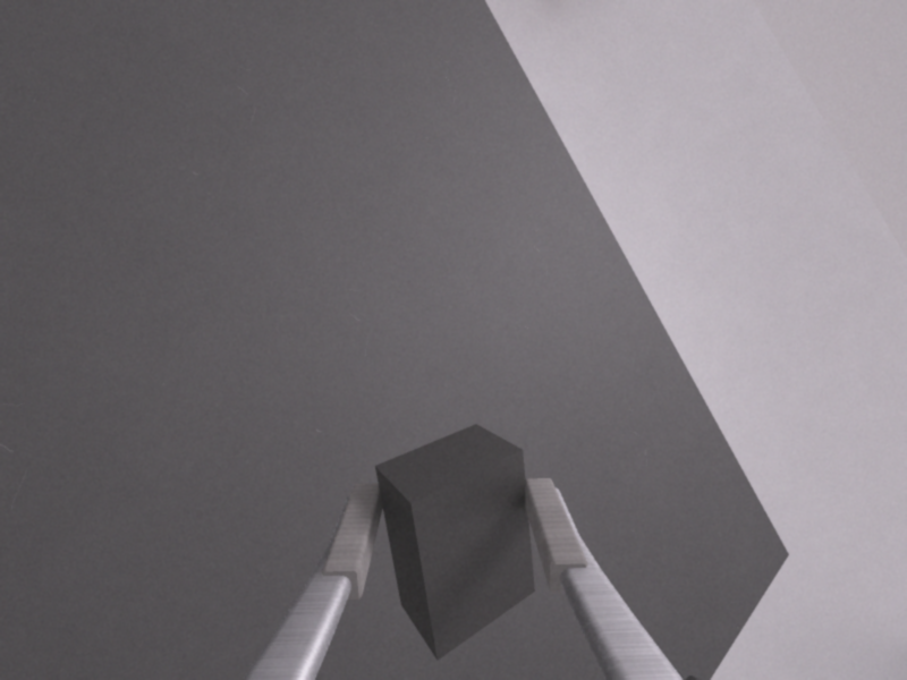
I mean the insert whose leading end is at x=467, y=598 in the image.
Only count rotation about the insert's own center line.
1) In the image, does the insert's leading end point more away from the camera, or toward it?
away
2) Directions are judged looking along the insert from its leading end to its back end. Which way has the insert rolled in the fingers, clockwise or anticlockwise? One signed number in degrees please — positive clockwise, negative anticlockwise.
31.8
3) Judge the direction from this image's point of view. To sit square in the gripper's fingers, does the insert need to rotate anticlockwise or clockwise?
clockwise
